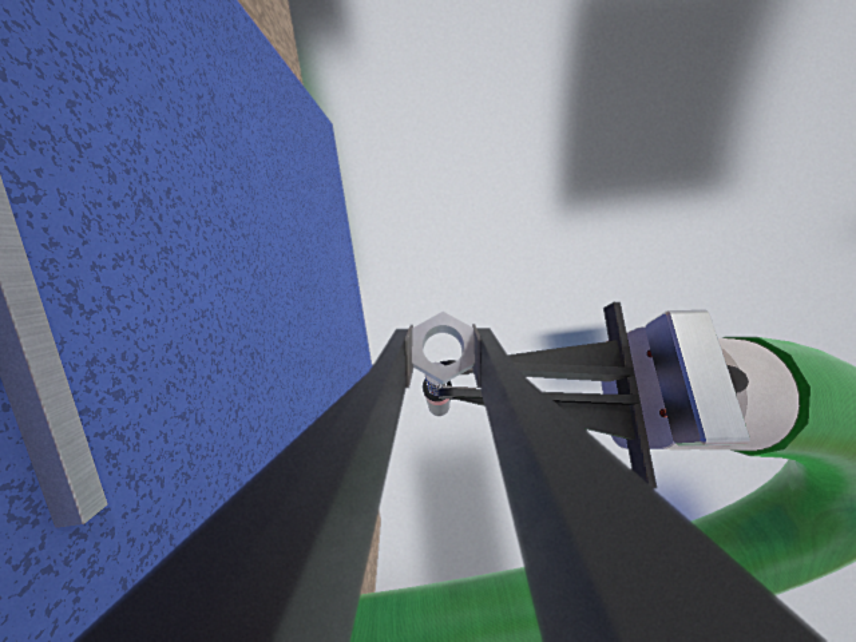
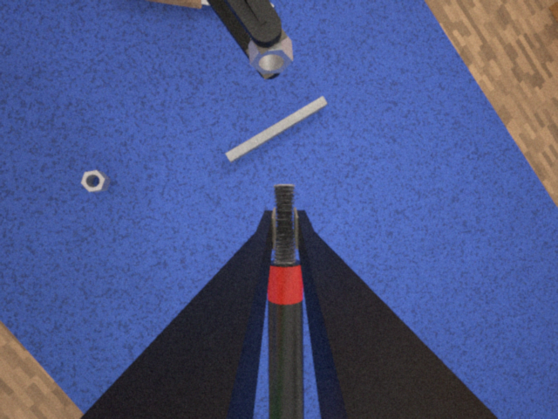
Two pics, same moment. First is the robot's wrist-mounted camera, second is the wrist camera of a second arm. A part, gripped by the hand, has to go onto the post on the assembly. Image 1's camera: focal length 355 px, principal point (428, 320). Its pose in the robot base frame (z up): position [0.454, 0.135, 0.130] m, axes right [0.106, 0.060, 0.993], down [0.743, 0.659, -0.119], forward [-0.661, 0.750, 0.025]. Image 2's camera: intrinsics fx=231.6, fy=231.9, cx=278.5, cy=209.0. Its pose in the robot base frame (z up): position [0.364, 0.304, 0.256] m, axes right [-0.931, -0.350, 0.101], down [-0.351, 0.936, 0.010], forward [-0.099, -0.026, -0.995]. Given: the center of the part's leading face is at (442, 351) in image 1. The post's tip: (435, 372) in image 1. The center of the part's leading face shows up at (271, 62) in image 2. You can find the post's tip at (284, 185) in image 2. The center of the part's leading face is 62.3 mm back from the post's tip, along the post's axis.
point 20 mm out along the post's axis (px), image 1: (434, 363)
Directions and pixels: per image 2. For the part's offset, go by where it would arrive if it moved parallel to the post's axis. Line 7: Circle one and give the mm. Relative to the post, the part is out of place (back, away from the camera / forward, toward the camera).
Forward, toward the camera, 3.4 mm
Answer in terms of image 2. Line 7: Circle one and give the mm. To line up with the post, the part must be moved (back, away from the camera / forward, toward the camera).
Back, away from the camera, 3.4 mm
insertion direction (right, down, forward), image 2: [0.01, 1.00, -0.01]
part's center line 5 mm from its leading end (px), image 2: (270, 53)
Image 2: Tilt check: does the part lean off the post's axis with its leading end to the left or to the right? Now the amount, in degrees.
right, 4 deg
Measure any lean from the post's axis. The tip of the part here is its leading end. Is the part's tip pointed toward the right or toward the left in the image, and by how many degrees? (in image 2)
Toward the right, 4°
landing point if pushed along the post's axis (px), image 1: (442, 384)
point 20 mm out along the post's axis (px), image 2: (283, 147)
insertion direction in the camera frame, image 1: [0.04, 0.35, 0.94]
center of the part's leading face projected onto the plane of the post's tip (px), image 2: (272, 184)
